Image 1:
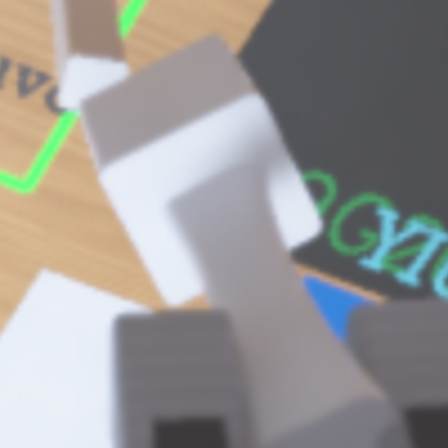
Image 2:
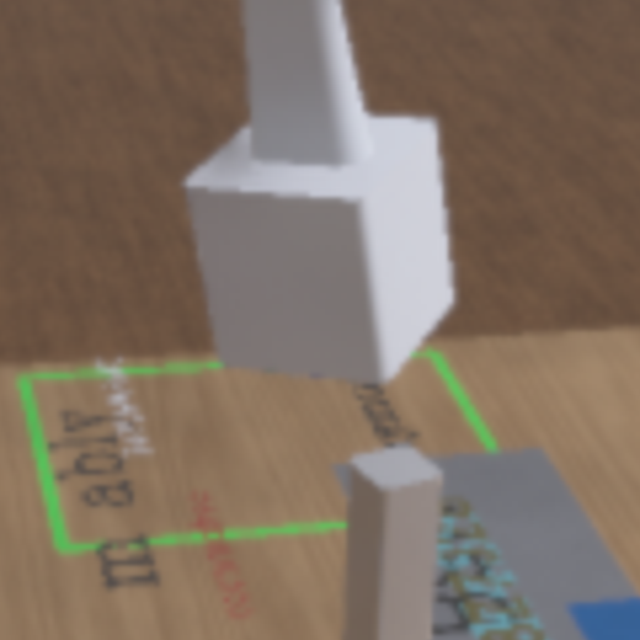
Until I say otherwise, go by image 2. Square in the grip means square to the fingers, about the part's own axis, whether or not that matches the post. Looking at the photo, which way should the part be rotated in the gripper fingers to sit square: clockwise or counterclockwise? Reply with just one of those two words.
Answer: clockwise
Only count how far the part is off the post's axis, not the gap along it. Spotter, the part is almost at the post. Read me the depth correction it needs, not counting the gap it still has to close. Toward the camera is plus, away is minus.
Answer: +5.6 mm
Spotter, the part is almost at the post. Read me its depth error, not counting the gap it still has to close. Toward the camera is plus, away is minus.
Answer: -5.6 mm
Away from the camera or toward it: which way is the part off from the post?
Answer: away
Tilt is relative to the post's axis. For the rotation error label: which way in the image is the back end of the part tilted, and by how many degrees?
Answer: Left, 9.1°
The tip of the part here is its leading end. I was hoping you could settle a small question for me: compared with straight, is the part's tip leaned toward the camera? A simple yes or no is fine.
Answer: No
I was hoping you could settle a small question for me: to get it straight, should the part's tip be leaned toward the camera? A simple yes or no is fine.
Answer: Yes
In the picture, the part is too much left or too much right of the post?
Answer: Too much left
